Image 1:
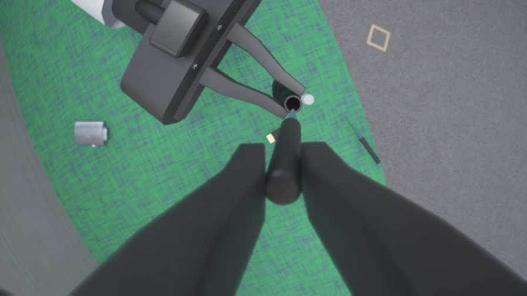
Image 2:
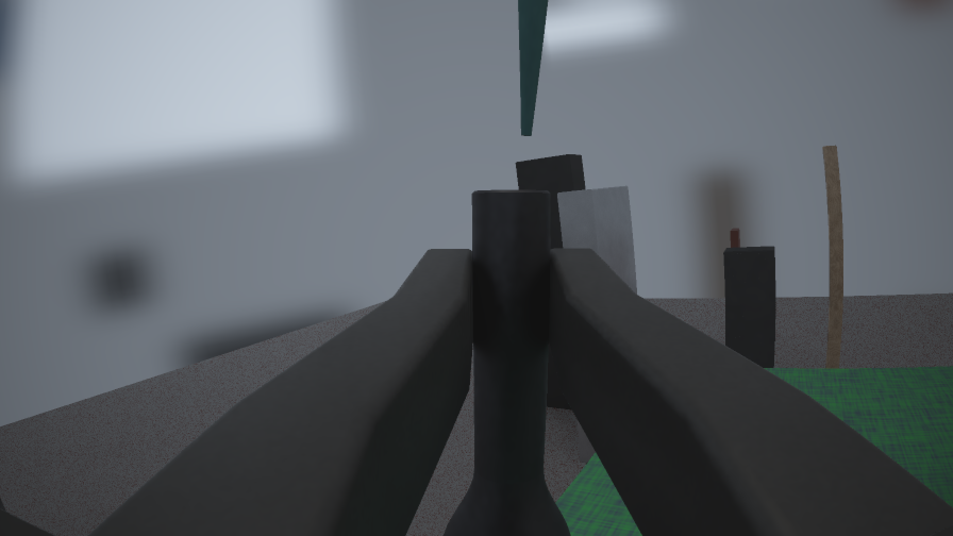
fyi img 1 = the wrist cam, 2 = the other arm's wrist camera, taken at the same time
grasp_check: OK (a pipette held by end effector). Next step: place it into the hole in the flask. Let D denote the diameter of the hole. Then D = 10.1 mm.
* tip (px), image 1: [293, 110]
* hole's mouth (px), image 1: [293, 104]
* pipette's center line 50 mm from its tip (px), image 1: [290, 127]
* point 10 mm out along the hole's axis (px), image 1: [294, 106]
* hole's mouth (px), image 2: [511, 190]
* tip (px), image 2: [526, 135]
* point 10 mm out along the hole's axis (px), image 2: [510, 130]
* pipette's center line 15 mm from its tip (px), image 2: [530, 48]
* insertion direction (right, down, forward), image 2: [0.01, 0.99, 0.13]
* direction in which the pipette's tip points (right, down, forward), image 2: [-0.05, 0.98, 0.21]
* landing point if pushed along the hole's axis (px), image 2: [526, 190]
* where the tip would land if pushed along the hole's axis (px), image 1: [291, 107]
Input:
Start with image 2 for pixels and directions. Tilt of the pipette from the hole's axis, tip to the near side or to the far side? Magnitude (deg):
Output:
far side, 4 degrees
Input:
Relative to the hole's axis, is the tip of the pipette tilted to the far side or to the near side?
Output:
far side
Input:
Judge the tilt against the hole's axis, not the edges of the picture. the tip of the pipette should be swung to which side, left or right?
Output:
right
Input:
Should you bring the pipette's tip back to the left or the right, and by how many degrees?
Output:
The right, 4°
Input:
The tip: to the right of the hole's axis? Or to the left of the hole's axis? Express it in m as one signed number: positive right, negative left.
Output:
0.003
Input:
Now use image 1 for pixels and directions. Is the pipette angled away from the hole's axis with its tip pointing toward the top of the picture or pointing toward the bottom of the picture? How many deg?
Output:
0 degrees
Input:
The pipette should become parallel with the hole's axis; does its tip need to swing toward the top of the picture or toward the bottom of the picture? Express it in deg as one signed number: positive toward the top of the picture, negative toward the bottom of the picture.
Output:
0
